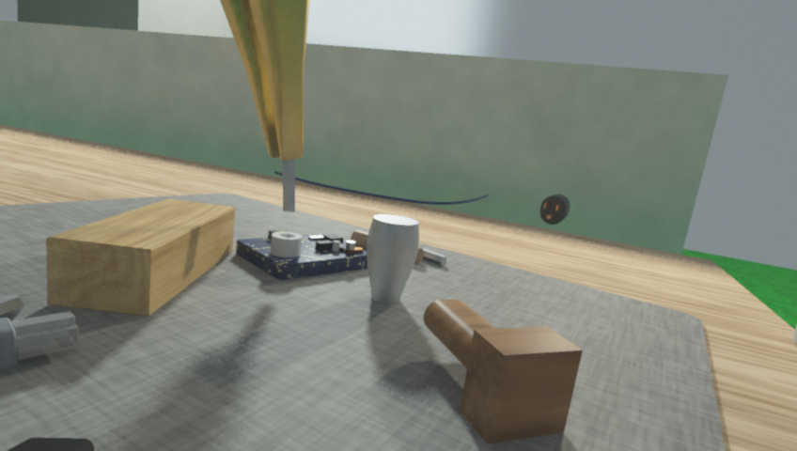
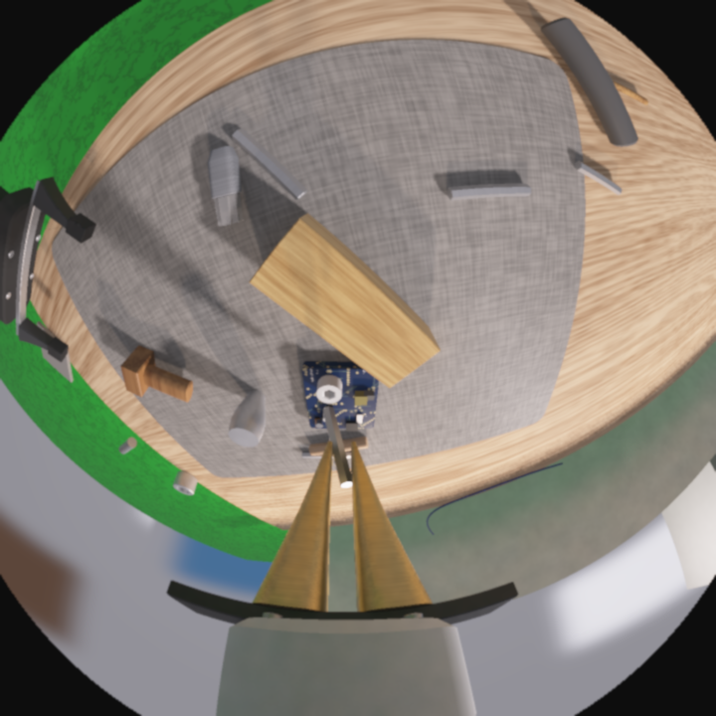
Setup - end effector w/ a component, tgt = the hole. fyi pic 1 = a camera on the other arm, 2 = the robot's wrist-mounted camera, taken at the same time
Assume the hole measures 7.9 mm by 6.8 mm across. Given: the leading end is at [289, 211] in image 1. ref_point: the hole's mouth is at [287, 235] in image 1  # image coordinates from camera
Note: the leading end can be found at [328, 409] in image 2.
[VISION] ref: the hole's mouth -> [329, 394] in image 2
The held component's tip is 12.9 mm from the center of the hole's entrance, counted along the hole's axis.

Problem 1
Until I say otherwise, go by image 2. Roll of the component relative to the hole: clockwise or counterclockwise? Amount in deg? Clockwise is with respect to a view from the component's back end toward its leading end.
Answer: 1° clockwise

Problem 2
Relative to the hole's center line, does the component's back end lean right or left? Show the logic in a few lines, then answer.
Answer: Leading end at [328, 409]
30 mm back along its center line: [338, 451]
If it were straight, that would be at [326, 452]
The difference has a component of 12.4 px right
At about 1.91 px/mm, that's 12.4 / 1.91 = 6.5 mm
Its back end leans asin(6.5 / 30) = 13° that way, so its leading end points left
Answer: Right

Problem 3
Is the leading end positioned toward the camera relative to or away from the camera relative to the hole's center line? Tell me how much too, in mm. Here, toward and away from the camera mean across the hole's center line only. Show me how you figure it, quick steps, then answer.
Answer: Image 2: leading end at [328, 409], hole at [329, 394]
Image 1: leading end at [289, 211], hole at [287, 235]
Let g be the gap along the axis, d the offset away from image 2's camera, and s the offset to the right in image 2
s ≈ 0.1 mm
In image 2 it looks 9.1 mm out along the axis: 0.71 g + 0.71 d = 9.1
In image 1 it looks -0.1 mm across the axis (right is positive): 0.89 d - 0.45 s = -0.1
Solving: g = 12.9 mm, d = -0.1 mm
Answer: 0.1 mm toward

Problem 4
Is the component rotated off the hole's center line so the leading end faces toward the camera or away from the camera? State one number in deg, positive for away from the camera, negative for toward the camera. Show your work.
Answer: Leading end at [328, 409]
30 mm back along its center line: [338, 451]
If it were straight, that would be at [326, 452]
The difference has a component of 0.0 px toward the camera
At about 1.01 px/mm, that's 0.0 / 1.01 = 0.0 mm
Its back end leans asin(0.0 / 30) = 0° that way
Answer: 0

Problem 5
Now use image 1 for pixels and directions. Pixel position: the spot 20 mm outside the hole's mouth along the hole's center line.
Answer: [290, 198]

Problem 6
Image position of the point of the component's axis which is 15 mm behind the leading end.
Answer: [288, 183]

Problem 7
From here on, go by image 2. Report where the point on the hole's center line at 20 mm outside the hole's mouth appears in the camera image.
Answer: [327, 418]

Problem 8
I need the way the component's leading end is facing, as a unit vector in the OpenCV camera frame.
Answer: [-0.25, -0.60, 0.76]

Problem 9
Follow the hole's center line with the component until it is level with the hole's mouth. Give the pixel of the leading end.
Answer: [329, 394]

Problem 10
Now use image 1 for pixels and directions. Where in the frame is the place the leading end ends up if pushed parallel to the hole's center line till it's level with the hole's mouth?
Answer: [287, 235]
